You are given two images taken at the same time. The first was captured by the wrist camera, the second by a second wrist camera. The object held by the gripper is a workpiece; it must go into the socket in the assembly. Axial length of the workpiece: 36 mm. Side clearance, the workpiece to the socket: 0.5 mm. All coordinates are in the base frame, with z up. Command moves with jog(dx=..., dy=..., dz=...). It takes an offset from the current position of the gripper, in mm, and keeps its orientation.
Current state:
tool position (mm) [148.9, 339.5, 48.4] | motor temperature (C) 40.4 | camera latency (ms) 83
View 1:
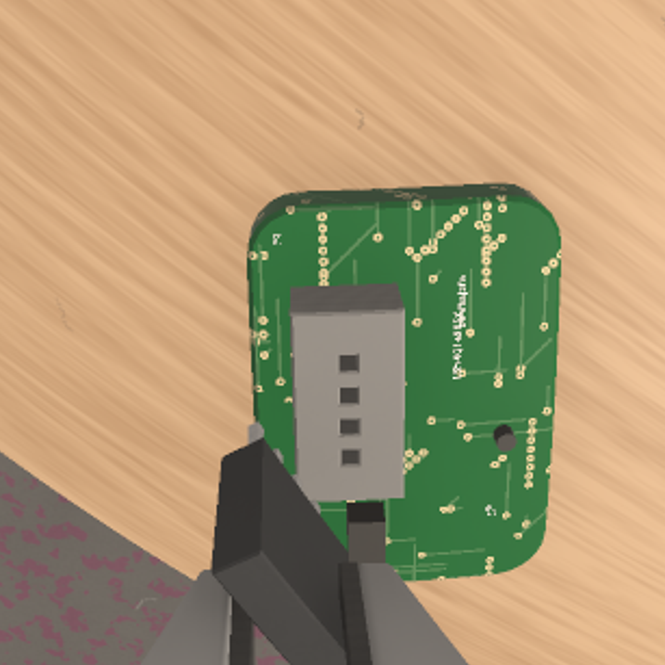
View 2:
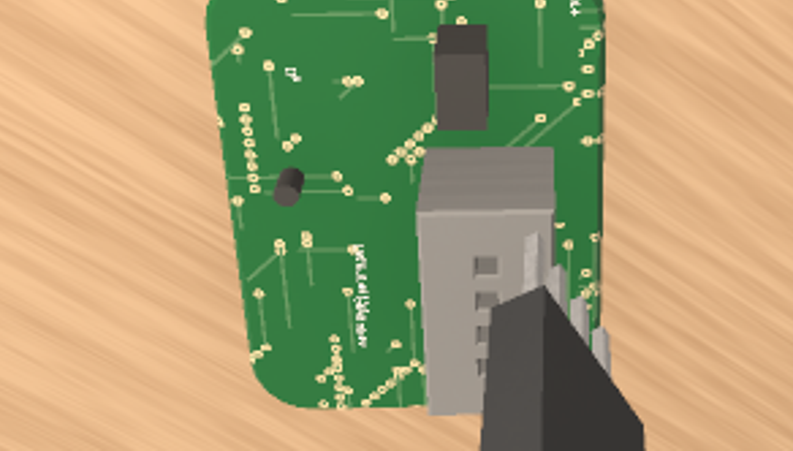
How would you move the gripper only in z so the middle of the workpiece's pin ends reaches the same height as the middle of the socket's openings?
jog(dx=0.0, dy=0.0, dz=-2.7)

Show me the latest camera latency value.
83 ms

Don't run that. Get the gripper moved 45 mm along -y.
jog(dx=0.0, dy=-45.0, dz=0.0)
